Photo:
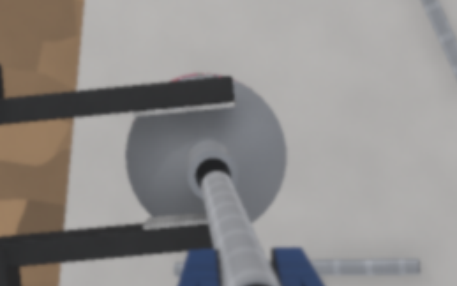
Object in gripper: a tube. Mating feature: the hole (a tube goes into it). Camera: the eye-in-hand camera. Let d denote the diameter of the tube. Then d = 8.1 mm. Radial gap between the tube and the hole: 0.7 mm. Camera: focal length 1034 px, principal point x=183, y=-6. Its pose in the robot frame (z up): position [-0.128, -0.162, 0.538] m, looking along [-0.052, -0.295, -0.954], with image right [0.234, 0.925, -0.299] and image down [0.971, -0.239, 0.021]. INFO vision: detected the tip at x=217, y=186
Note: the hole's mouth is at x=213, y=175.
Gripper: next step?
Shift the tube 1 mm left and 2 mm up in the image. Then guide it straight in.

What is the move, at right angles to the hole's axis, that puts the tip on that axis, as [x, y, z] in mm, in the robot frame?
[-2.2, -0.2, 0.1]

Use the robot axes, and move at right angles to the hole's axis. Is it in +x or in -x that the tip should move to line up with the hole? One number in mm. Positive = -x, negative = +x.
2

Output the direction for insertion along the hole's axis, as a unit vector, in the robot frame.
[0.00, -0.32, -0.95]

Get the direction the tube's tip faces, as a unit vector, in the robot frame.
[0.00, -0.32, -0.95]
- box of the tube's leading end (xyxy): [201, 171, 232, 202]
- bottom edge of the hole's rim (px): x=213, y=193
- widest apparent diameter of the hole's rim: 36 px
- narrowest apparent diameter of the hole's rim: 36 px
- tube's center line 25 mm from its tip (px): x=221, y=200
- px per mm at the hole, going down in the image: 3.8

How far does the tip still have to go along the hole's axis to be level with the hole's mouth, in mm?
Hard to tell from nearly end-on: probably 0 to 19 mm. A side view would help.
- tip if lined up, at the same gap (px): x=214, y=178
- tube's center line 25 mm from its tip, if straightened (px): x=221, y=200
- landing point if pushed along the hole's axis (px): x=215, y=183
